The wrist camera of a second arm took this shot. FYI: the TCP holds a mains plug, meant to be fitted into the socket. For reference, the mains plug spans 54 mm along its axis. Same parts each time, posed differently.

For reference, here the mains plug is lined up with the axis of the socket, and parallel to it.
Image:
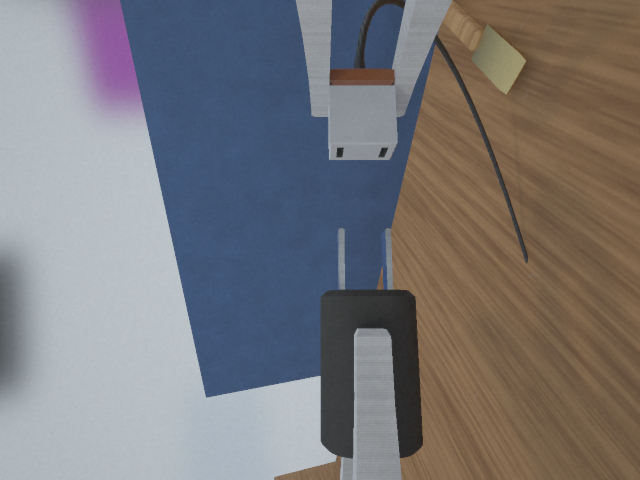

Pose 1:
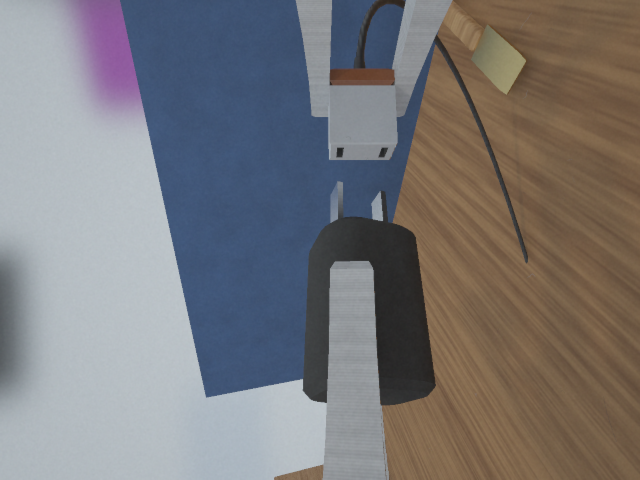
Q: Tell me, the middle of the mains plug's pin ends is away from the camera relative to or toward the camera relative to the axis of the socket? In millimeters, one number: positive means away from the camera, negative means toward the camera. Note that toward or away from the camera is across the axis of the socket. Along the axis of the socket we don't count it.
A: -1
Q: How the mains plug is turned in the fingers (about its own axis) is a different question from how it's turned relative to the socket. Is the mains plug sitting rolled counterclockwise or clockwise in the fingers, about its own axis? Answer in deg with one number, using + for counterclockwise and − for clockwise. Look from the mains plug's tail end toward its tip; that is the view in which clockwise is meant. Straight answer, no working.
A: -25
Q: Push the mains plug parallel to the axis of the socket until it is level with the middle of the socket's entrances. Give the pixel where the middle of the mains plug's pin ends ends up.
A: (356, 151)
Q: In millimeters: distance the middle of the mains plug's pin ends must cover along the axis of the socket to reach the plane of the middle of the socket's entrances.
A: 12 mm

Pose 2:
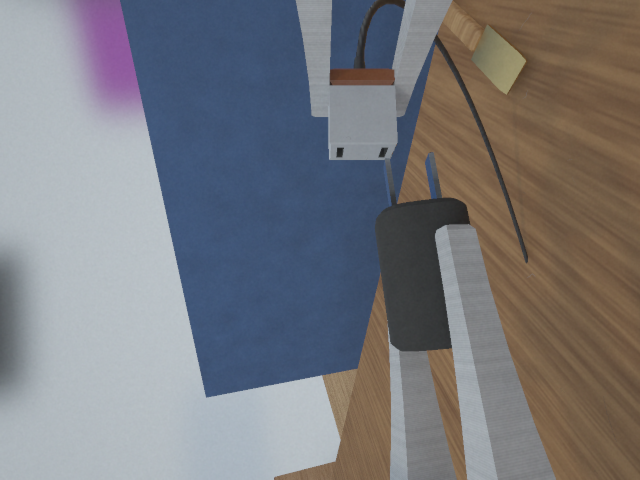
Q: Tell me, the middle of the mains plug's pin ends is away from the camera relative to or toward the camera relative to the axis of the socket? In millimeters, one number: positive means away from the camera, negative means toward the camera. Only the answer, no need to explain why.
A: +5
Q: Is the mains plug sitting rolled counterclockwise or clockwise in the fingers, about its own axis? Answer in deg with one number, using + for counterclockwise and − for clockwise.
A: +19
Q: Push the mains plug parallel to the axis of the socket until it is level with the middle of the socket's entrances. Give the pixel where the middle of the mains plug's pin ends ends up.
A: (407, 156)
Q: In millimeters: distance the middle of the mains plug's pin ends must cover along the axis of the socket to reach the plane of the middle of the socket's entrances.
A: 1 mm

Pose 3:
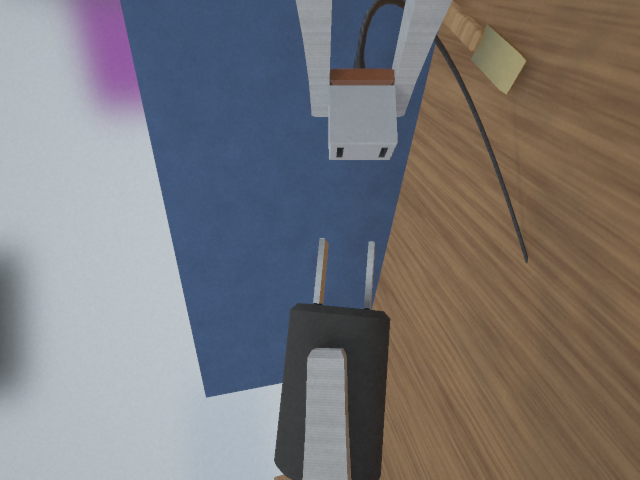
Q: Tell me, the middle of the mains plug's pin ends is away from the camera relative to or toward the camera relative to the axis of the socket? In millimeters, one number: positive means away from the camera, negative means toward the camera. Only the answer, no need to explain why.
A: -6
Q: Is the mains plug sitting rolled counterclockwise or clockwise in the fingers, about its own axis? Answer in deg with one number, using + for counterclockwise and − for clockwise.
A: 0
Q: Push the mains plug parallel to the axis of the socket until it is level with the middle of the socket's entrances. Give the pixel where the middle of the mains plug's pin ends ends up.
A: (346, 144)
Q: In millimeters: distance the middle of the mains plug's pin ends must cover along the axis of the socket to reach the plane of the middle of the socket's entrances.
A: 28 mm

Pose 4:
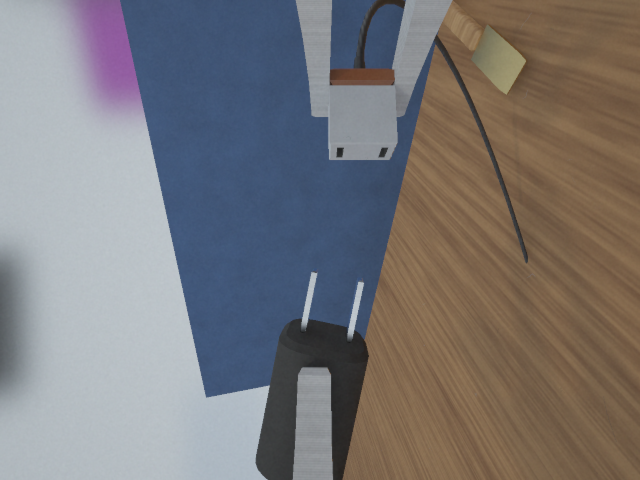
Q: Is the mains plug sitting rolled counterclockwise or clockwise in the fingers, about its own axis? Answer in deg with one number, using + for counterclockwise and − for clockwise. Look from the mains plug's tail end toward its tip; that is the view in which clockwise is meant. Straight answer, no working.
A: -3
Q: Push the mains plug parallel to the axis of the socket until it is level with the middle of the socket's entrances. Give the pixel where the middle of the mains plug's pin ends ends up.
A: (336, 152)
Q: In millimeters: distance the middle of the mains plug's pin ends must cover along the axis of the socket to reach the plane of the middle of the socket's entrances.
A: 36 mm
